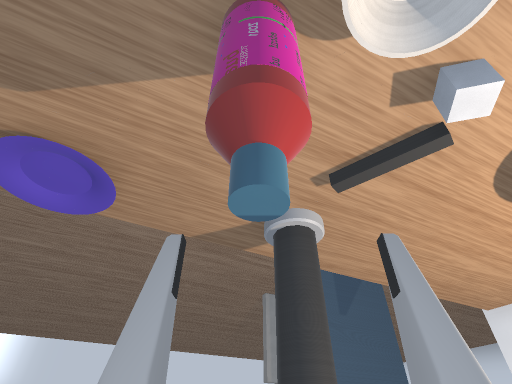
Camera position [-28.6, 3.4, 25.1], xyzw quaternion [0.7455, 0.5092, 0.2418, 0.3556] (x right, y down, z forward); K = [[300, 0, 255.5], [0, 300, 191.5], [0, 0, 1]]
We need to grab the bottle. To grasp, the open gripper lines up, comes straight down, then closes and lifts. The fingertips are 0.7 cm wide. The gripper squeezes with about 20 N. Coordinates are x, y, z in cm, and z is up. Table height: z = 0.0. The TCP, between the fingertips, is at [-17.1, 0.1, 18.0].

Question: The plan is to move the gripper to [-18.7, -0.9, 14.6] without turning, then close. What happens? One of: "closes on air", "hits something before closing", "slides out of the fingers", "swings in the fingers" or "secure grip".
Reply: secure grip
